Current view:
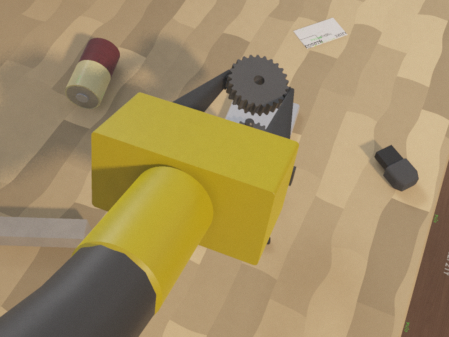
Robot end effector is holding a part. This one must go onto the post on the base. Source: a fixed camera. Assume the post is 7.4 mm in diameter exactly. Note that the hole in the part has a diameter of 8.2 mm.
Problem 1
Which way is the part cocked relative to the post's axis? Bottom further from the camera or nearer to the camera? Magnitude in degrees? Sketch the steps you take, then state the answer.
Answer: Bottom at [255, 89]
10 mm back along its center line: [258, 82]
If it were straight, that would be at [255, 80]
The difference has a component of 1.3 px nearer to the camera
At about 1.02 px/mm, that's 1.3 / 1.02 = 1.3 mm
Its top leans asin(1.3 / 10) = 7° that way, so its bottom points further from the camera
Final answer: 7° further
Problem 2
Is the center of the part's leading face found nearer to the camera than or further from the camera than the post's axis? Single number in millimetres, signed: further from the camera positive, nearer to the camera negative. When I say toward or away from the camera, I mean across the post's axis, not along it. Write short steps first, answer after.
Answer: Bottom at [255, 89], post at [249, 120]
Gap along the axis ≈ 35.8 mm
Pushed straight on, it lands at [252, 119]
Its miss has a component of 1.2 px further from the camera
Scale that way ≈ 0.98 px/mm
Offset = 1.2 / 0.98 = 1.2 mm
Final answer: 1.2
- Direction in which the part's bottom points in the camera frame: [-0.18, 0.42, 0.89]
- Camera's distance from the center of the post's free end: 43.1 cm
